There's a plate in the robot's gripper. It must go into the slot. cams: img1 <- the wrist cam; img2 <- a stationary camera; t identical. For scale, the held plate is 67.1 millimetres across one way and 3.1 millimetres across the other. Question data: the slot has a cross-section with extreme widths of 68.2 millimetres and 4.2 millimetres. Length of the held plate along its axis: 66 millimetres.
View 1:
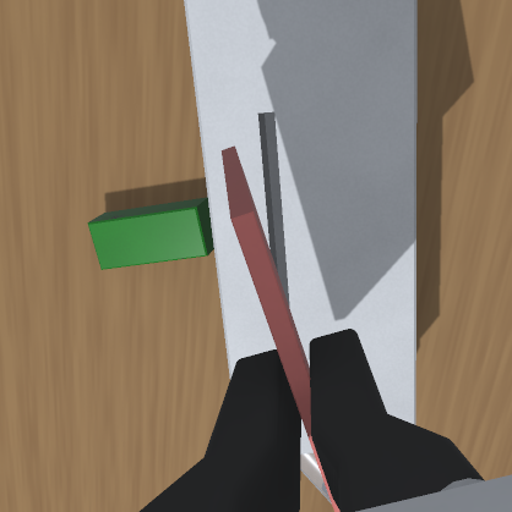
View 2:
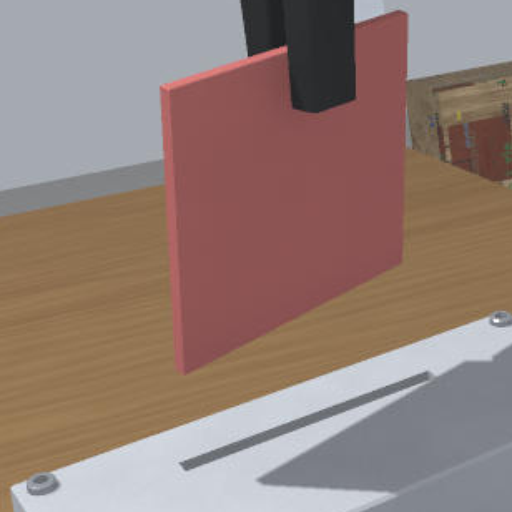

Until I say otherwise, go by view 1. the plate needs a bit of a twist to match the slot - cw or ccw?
cw
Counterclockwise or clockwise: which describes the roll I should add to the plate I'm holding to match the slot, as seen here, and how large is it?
Clockwise, 13°.
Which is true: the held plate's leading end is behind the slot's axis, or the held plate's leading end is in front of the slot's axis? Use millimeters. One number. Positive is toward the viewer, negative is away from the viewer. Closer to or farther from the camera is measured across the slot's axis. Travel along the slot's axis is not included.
-3
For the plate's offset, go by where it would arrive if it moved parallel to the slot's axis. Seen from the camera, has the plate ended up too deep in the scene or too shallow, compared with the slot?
Too deep
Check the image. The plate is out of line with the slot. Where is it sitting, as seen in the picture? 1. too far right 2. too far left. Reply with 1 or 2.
1
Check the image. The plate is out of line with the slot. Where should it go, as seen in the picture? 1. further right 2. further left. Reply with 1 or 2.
2
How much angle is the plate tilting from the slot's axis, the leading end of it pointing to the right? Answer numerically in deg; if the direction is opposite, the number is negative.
-7
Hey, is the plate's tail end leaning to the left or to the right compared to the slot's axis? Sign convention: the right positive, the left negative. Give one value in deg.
7
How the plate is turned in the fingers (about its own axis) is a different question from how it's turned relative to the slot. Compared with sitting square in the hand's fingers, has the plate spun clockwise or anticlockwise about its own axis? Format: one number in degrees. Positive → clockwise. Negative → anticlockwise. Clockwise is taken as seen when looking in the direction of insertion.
0
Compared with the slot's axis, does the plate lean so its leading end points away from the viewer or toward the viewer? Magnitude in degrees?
Away, 1°
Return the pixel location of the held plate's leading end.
(275, 288)
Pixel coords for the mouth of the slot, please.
(277, 244)
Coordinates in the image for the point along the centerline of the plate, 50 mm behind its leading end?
(302, 381)
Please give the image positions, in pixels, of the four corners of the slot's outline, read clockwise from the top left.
(258, 113), (274, 111), (293, 357), (279, 358)
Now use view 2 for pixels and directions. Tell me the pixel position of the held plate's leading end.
(297, 313)
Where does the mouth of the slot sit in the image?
(314, 417)
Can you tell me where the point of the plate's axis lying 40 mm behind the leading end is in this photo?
(295, 155)
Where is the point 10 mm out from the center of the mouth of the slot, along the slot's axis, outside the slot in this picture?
(312, 379)
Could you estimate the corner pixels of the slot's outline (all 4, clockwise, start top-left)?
(178, 463), (428, 370), (437, 376), (186, 471)
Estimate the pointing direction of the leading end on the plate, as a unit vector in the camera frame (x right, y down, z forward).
[-0.02, 0.93, 0.37]
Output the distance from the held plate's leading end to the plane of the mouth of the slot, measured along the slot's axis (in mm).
28 mm
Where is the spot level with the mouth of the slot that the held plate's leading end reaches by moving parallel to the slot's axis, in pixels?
(305, 422)
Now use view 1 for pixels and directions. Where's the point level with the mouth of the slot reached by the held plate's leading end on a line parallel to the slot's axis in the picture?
(279, 254)
